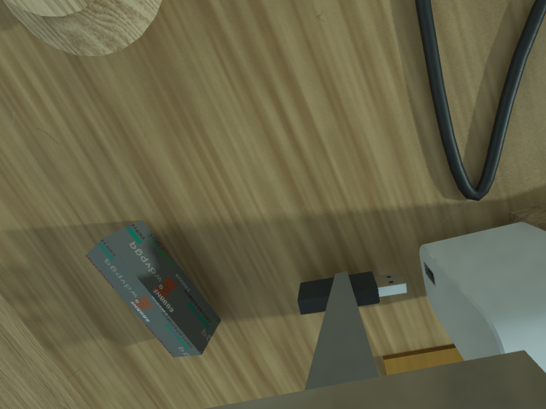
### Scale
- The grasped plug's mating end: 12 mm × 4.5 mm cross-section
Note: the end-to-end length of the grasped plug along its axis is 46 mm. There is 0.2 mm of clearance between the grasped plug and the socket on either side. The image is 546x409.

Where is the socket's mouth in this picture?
(429, 273)

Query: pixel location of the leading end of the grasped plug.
(403, 282)

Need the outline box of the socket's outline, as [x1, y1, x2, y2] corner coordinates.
[424, 262, 435, 285]

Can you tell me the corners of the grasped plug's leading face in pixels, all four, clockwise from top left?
(400, 271), (406, 283), (407, 292), (401, 280)

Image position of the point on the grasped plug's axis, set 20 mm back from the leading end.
(357, 289)

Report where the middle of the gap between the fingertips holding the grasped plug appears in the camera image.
(345, 288)

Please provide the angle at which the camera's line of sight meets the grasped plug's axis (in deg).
81°

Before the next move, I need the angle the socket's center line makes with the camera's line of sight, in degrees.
79°

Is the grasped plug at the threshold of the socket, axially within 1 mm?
No

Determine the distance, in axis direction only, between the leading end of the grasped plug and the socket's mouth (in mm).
11 mm

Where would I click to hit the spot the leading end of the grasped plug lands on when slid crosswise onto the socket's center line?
(403, 279)

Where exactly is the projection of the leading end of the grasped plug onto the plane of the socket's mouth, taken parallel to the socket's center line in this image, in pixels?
(428, 276)

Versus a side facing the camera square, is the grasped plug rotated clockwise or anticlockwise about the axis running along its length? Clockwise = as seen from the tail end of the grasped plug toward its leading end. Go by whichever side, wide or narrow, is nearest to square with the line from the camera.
Clockwise

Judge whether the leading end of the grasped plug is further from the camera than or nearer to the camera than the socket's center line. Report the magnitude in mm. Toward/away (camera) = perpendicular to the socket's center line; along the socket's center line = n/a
Further, 3 mm
